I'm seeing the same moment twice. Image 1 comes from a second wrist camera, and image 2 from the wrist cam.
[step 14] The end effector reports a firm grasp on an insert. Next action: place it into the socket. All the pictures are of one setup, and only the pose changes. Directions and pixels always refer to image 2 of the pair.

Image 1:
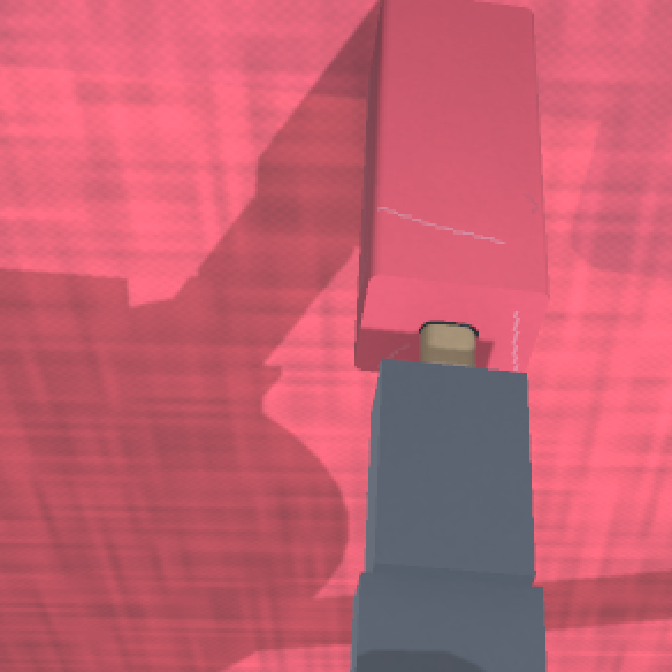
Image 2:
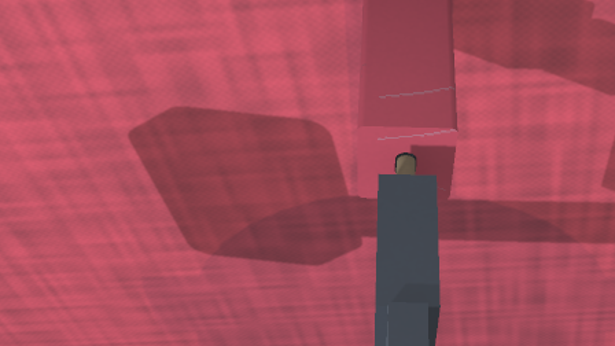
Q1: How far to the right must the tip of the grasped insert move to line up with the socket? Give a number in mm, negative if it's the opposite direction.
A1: 0.0
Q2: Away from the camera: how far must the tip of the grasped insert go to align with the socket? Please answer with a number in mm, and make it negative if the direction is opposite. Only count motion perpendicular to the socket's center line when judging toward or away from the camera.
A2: -0.1
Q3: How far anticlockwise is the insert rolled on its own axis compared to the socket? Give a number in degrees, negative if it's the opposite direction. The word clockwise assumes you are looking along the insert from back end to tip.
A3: 0
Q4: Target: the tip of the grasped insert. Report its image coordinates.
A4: [405, 166]
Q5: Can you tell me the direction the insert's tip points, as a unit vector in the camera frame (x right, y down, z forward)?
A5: [0.00, -0.79, 0.62]

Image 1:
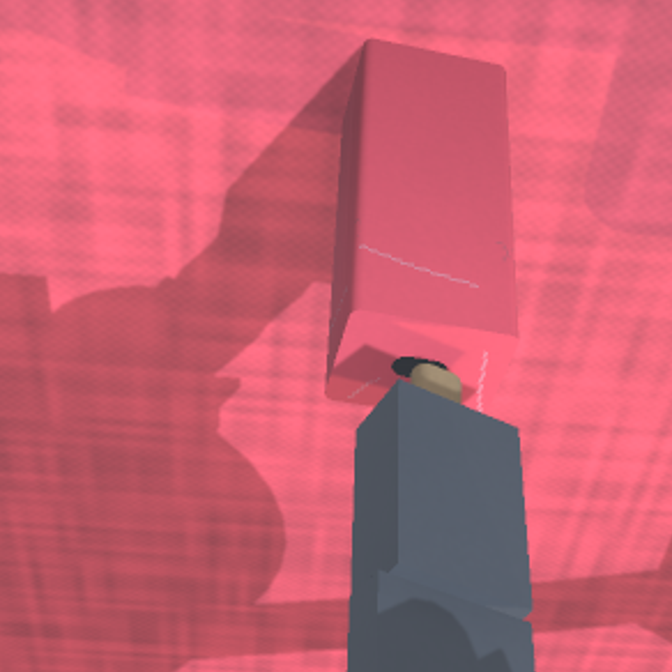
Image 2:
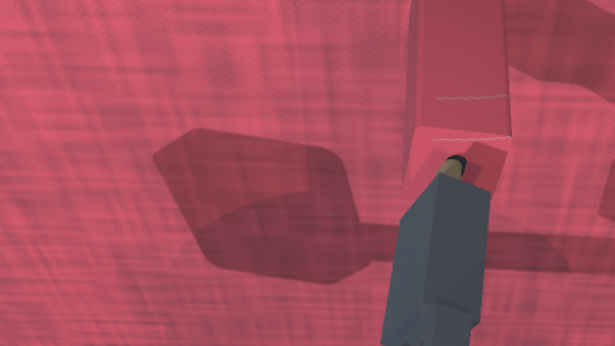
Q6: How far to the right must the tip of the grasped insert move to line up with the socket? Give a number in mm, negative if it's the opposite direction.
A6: 0.9
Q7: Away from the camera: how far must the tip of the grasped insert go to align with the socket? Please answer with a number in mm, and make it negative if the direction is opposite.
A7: 1.6
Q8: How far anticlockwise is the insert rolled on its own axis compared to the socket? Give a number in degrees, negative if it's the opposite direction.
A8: -17
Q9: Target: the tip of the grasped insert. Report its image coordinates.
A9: [448, 169]
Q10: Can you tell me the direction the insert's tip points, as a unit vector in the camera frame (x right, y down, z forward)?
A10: [0.12, -0.78, 0.62]

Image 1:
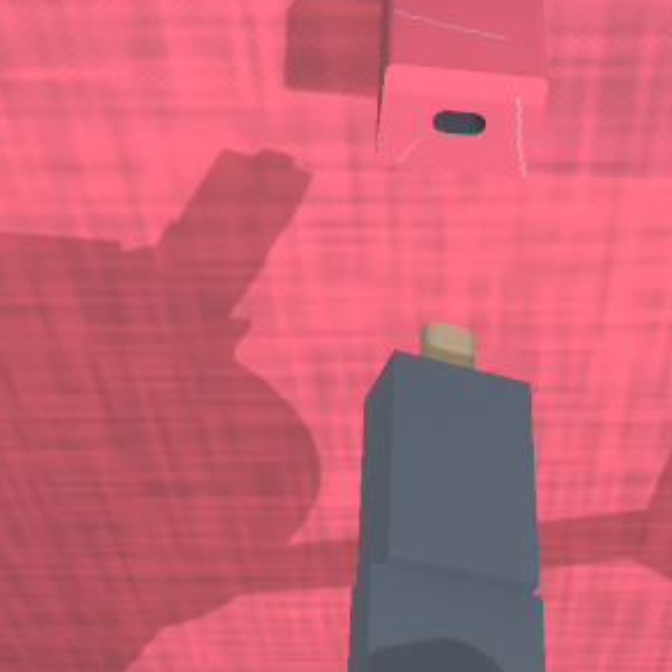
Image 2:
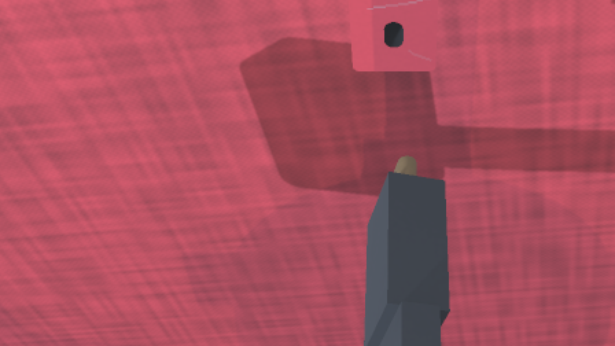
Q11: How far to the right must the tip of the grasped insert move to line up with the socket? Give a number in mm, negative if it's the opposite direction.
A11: -1.9
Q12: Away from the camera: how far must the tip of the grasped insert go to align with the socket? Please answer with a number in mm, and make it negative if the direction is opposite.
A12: -1.1
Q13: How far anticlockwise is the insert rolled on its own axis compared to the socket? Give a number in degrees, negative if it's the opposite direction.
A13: -15
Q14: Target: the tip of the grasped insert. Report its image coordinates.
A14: [404, 166]
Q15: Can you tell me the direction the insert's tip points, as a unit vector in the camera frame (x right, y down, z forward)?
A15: [0.00, -0.79, 0.62]

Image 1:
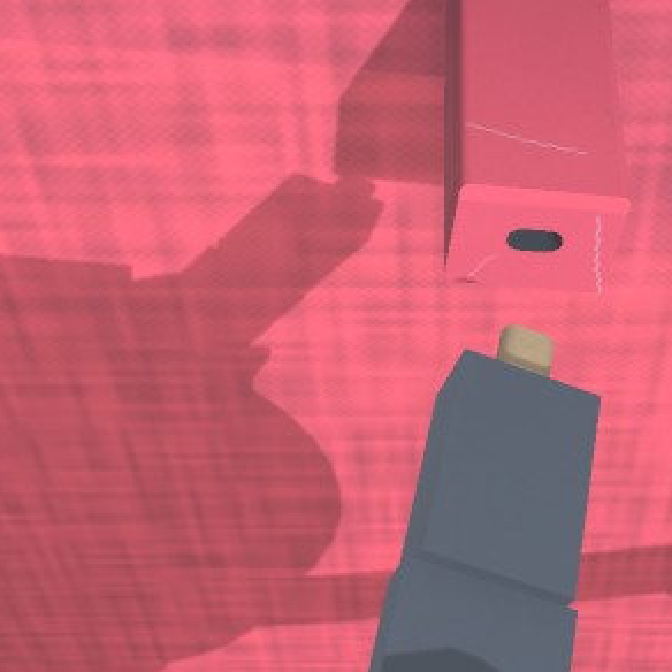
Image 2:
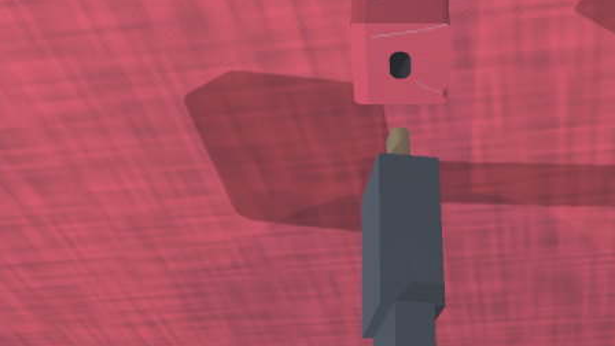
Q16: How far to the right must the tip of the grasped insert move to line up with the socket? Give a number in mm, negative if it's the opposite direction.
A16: 0.2
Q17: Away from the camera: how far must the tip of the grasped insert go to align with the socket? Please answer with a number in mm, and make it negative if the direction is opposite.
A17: -1.2
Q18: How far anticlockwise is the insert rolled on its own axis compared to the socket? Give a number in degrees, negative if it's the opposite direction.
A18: -12
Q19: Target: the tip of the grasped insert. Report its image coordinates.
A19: [398, 136]
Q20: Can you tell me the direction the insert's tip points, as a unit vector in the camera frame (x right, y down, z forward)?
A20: [-0.02, -0.88, 0.48]

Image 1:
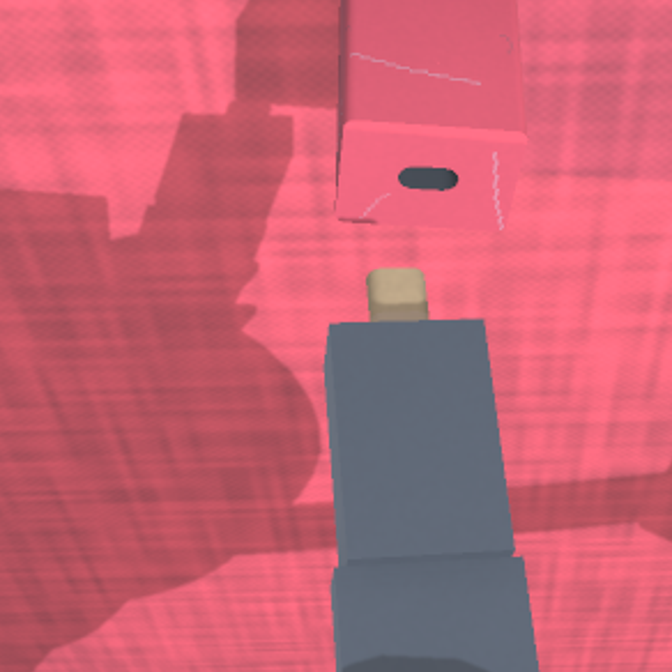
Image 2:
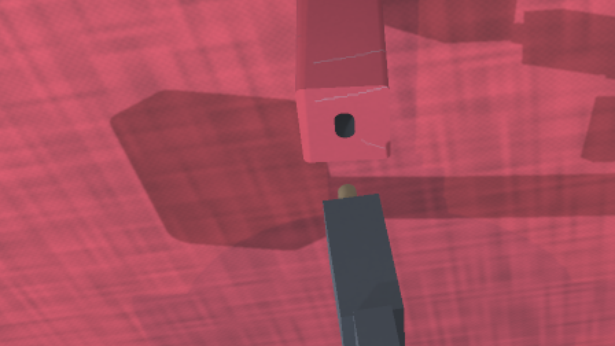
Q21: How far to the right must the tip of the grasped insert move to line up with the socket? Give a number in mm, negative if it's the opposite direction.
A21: 0.0
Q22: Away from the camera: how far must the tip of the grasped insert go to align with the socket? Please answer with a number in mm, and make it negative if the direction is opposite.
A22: -3.3
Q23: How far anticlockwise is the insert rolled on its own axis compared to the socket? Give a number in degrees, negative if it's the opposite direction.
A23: 0
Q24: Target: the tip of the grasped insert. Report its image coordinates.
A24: [347, 195]
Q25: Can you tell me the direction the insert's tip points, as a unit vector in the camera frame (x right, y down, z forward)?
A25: [-0.17, -0.69, 0.70]
